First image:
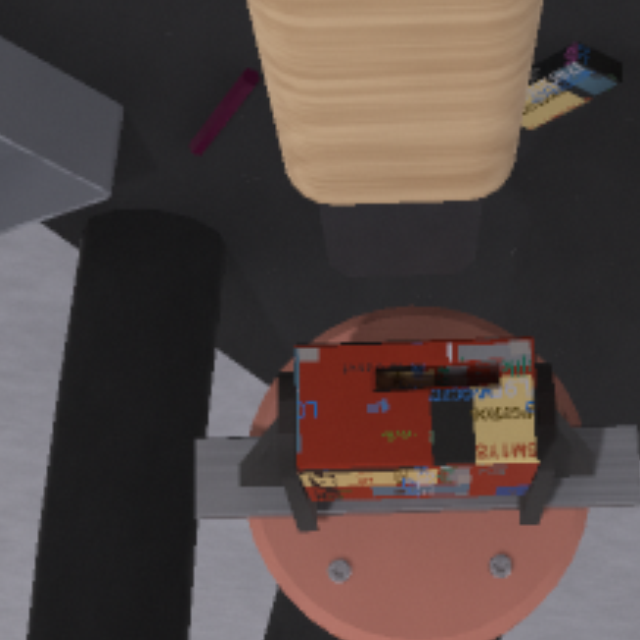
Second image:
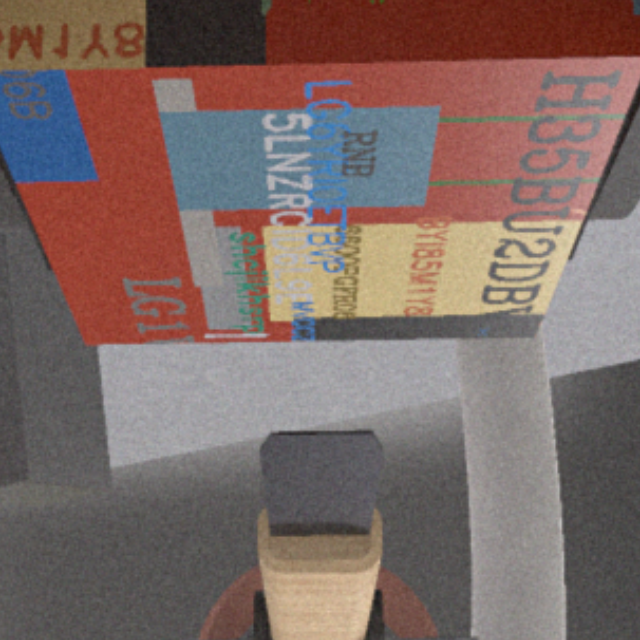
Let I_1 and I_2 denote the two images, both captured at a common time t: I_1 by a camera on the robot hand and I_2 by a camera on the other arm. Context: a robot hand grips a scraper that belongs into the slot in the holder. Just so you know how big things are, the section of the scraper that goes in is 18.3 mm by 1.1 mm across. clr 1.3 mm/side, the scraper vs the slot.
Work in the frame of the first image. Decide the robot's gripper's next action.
Move the scraper 5 mm right. Then guide it straight in.
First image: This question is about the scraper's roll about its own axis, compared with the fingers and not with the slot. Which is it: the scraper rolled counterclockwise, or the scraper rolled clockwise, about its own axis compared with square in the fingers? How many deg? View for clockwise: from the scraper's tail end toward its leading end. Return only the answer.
0 degrees
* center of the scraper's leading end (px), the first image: (402, 273)
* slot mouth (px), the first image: (438, 375)
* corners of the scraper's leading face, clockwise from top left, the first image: (347, 272), (457, 269), (457, 273), (347, 277)
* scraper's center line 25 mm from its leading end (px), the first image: (401, 220)
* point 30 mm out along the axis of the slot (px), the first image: (440, 336)
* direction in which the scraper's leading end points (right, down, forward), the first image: [0.03, 0.24, 0.97]
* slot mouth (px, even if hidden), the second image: (266, 195)
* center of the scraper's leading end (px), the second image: (321, 432)
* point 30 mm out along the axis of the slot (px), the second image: (276, 327)
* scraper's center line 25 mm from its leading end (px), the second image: (320, 484)
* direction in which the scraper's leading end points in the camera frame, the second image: [-0.03, -0.29, -0.96]
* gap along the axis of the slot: 68 mm
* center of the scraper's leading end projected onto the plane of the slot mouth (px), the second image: (324, 191)
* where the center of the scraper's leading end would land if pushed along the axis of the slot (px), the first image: (405, 374)
